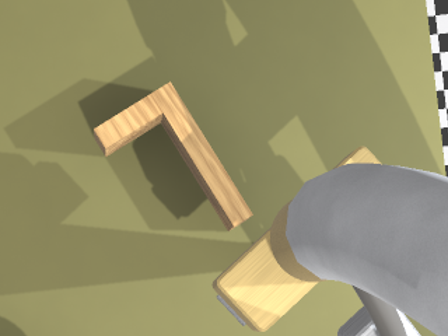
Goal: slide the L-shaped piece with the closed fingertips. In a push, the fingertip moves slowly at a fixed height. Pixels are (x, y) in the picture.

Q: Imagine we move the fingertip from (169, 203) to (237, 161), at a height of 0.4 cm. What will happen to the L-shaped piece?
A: It slides, and turns counterclockwise by about 40° (seen from above).
